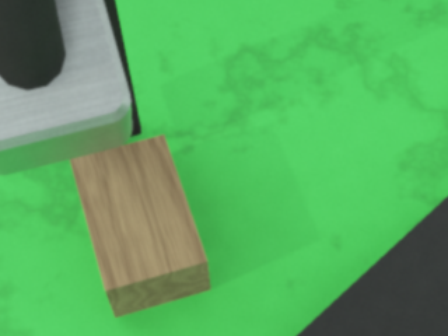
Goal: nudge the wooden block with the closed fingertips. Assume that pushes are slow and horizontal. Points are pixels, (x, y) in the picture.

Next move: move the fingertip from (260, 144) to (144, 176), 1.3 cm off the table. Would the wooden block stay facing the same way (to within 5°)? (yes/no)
no
